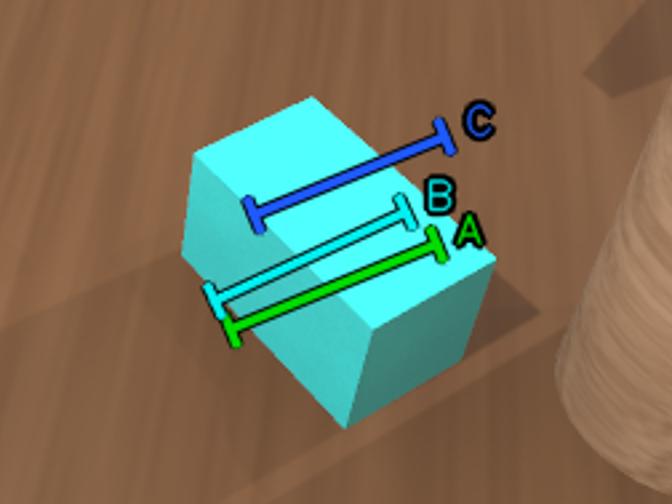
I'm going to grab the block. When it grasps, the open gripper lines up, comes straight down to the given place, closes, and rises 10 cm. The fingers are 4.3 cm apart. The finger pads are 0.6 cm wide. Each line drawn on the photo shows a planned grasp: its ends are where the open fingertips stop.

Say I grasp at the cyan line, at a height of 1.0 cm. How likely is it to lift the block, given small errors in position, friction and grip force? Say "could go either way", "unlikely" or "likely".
likely
